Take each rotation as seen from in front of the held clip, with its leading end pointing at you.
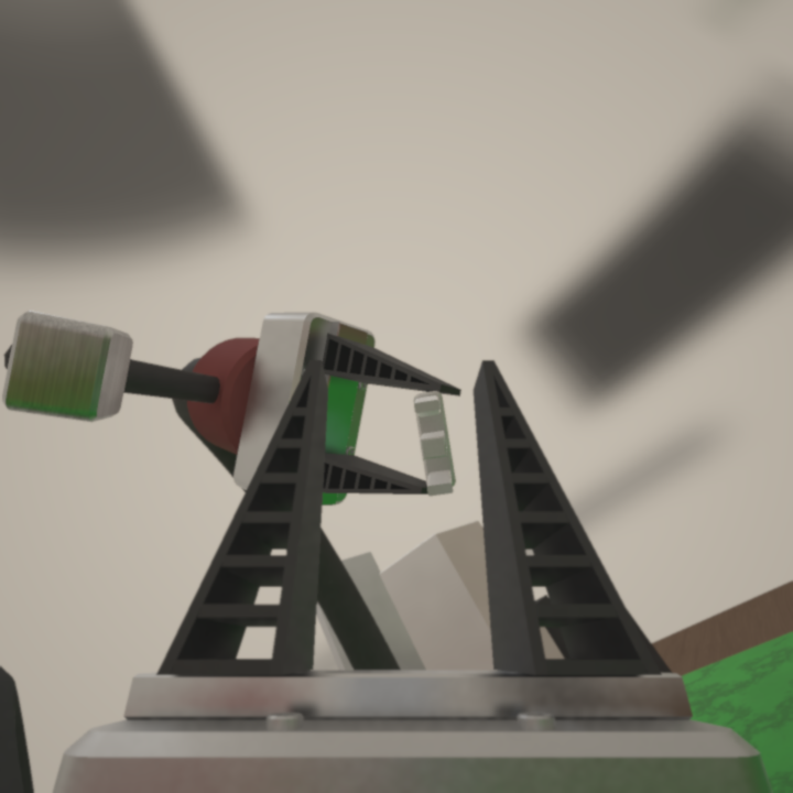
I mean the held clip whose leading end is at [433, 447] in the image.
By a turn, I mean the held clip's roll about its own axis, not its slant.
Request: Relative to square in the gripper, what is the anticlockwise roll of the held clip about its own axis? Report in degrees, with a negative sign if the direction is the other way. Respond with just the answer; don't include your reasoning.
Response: 19
